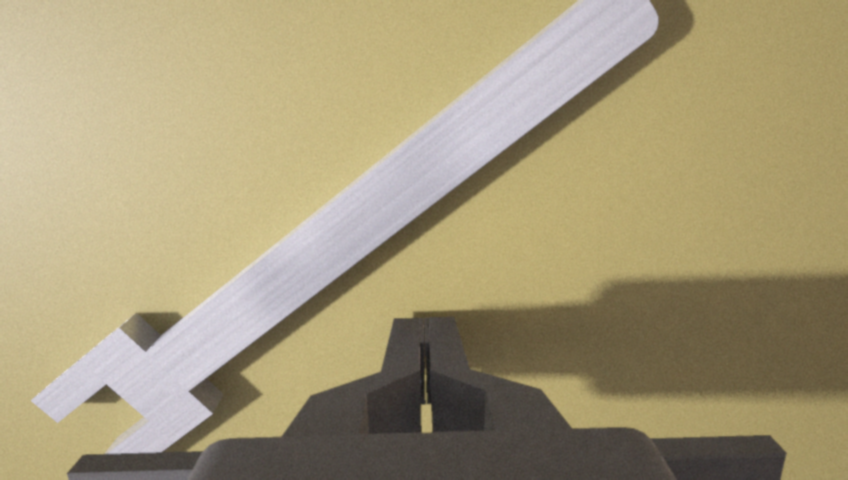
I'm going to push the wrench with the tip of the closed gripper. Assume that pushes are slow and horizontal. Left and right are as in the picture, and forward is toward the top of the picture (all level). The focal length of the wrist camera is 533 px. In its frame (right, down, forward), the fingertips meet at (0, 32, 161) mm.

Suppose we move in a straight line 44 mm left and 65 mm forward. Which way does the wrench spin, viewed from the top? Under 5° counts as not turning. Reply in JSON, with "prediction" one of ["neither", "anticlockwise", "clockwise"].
{"prediction": "anticlockwise"}
